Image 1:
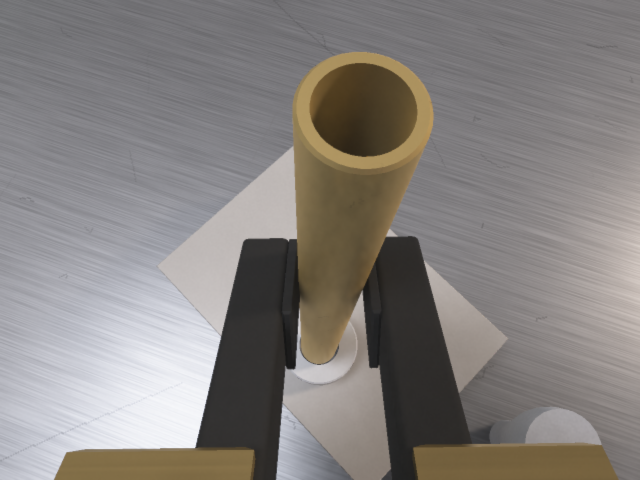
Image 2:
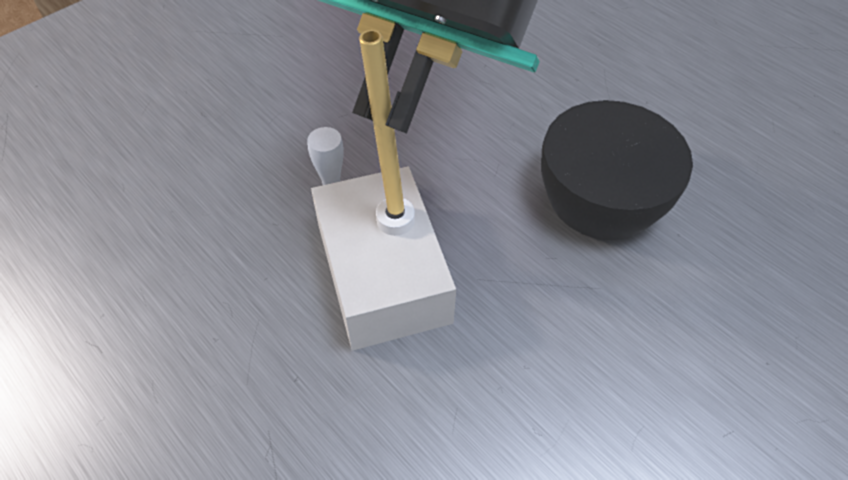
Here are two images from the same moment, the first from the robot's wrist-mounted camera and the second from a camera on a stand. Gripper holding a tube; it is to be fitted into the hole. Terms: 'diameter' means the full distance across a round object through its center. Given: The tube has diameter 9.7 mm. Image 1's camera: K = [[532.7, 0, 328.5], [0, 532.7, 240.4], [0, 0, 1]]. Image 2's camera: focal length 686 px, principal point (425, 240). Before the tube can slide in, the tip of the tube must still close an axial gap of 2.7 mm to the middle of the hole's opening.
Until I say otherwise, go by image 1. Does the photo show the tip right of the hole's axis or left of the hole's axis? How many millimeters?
Left, 0.1 mm
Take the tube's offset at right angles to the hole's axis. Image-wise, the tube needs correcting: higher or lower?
Higher
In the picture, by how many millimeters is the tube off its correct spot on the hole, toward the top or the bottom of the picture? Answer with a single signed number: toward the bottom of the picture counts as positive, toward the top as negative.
+0.8 mm
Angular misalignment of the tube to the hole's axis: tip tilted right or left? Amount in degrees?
Left, 3 deg
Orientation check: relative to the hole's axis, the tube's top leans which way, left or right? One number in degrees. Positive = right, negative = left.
3
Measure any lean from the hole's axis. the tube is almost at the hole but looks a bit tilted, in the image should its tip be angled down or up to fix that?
its tip should be angled up.
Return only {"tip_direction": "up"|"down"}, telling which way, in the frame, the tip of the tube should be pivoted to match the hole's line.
{"tip_direction": "up"}
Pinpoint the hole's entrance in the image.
(319, 344)
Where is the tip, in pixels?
(318, 346)
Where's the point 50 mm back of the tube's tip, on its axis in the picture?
(325, 309)
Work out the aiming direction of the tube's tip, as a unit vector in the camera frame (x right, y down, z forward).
[-0.04, 0.32, 0.95]
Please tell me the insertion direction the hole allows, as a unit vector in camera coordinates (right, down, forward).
[0.01, 0.29, 0.96]
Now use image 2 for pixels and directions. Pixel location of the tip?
(395, 207)
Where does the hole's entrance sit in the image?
(395, 211)
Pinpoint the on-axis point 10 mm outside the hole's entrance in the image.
(394, 200)
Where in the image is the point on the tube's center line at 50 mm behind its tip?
(386, 146)
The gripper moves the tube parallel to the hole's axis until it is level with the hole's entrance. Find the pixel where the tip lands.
(396, 210)
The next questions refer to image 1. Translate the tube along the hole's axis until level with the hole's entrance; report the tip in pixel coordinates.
(318, 347)
